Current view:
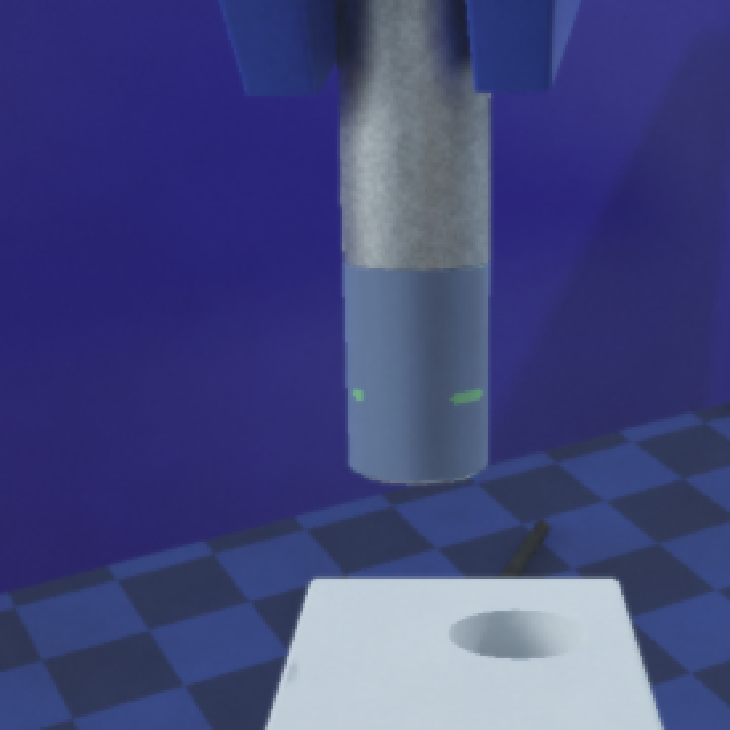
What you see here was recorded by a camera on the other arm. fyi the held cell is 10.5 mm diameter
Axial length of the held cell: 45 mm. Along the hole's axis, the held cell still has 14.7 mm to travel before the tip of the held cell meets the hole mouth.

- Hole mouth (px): (517, 633)
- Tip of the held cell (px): (418, 467)
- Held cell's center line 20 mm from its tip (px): (415, 191)
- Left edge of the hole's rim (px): (447, 633)
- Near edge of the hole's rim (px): (520, 659)
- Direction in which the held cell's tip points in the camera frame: [0.00, 0.93, 0.37]
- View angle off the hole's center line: 69°
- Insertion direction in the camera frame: [0.00, 0.93, 0.37]
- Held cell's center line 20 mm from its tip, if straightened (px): (415, 191)
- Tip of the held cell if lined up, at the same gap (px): (520, 457)
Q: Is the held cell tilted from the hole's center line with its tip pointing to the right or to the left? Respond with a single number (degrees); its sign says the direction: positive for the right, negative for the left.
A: 0
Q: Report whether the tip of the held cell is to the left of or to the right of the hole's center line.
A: Left
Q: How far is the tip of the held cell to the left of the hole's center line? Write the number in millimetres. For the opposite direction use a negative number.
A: 8
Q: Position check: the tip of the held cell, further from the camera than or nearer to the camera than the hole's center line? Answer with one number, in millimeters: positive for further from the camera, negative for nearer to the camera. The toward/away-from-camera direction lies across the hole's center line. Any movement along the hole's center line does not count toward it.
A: -3
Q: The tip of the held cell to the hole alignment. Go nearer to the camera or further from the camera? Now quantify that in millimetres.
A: 3 mm further
